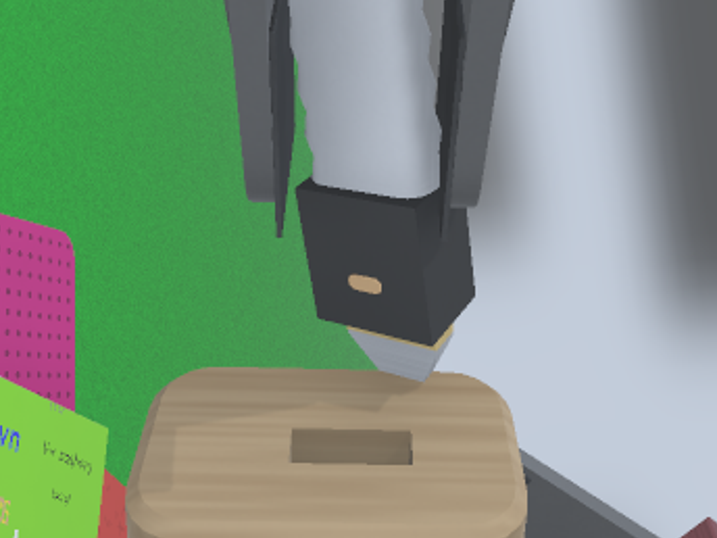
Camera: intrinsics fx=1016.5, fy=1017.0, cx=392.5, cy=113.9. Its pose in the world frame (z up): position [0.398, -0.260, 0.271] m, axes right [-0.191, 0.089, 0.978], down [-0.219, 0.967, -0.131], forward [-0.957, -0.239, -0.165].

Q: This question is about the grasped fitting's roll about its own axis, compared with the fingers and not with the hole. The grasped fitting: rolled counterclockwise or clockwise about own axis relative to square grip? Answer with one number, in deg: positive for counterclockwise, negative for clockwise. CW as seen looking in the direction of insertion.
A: -31.5
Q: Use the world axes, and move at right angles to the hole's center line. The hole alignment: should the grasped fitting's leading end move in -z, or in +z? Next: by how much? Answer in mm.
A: -z, 5.3 mm
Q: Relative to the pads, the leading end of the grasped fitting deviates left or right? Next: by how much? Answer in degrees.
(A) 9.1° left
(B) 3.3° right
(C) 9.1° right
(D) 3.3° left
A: C
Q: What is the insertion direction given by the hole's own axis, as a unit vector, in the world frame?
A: [-0.57, 0.79, -0.23]
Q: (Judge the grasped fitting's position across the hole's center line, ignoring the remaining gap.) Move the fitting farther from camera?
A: No
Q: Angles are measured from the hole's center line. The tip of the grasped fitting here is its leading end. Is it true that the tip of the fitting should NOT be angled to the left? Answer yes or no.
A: no
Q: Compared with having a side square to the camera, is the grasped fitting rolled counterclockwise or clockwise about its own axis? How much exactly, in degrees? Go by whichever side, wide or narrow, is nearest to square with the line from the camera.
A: Clockwise, 35.0°
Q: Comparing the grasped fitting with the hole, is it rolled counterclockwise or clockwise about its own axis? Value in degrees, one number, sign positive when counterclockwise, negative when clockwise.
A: -32.1
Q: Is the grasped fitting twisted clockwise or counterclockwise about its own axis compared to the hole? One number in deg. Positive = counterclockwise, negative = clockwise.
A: -32.1
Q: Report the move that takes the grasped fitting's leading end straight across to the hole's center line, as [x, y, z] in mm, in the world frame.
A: [13.1, 7.9, -5.3]
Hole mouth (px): (351, 446)
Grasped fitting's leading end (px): (405, 370)
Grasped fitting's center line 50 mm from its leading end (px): (357, 28)
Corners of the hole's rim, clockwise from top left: (291, 428), (410, 430), (413, 465), (288, 463)
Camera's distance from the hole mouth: 13.4 cm
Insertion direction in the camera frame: [-0.05, 0.92, 0.39]
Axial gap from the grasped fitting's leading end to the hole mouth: 0.8 mm
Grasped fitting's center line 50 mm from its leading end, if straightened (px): (427, 27)
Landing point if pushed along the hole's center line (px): (405, 375)
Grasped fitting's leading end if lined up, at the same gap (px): (351, 441)
